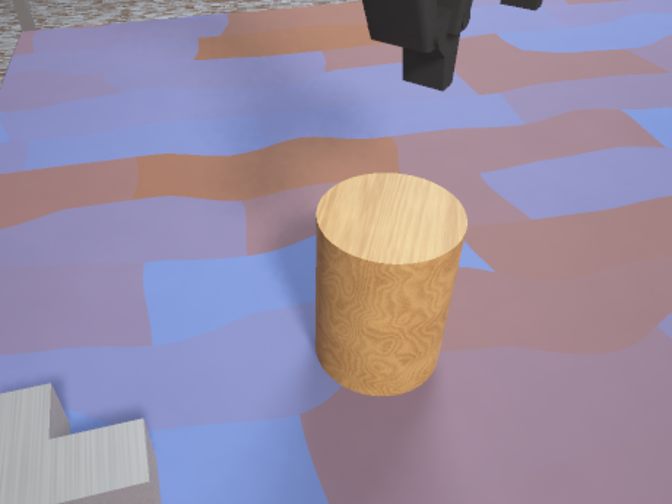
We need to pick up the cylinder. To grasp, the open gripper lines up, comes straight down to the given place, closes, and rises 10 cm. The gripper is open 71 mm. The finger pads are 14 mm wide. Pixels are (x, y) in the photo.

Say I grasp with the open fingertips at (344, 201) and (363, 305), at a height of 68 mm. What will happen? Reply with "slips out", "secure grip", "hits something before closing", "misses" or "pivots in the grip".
secure grip
